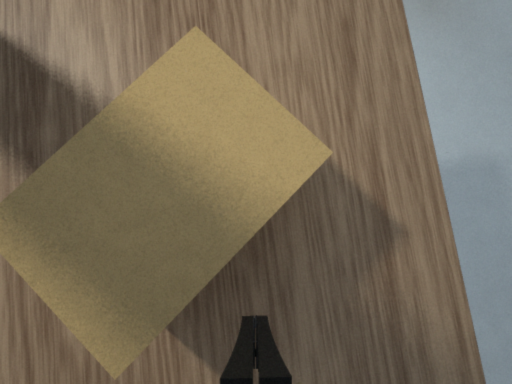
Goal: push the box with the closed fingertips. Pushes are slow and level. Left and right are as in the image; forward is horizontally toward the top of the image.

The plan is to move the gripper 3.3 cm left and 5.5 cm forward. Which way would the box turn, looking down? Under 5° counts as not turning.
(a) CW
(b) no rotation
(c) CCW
b
